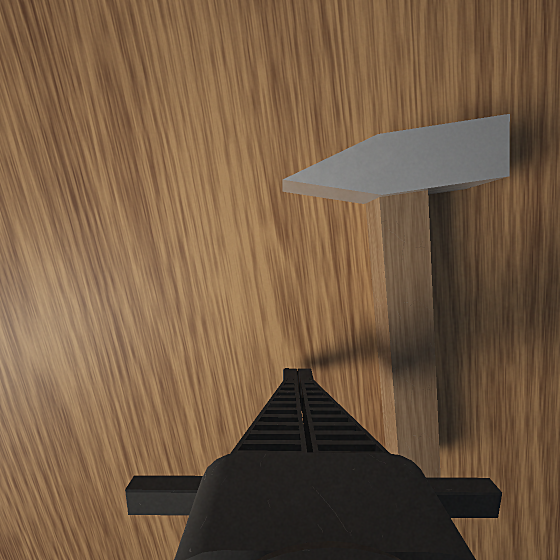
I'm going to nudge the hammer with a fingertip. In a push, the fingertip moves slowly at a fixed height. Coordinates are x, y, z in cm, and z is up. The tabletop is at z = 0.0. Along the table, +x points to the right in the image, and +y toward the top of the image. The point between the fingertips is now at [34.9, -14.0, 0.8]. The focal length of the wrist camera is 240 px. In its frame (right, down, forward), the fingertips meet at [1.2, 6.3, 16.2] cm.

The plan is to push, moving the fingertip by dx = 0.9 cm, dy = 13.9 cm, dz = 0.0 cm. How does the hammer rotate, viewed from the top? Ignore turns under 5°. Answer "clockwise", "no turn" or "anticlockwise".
clockwise
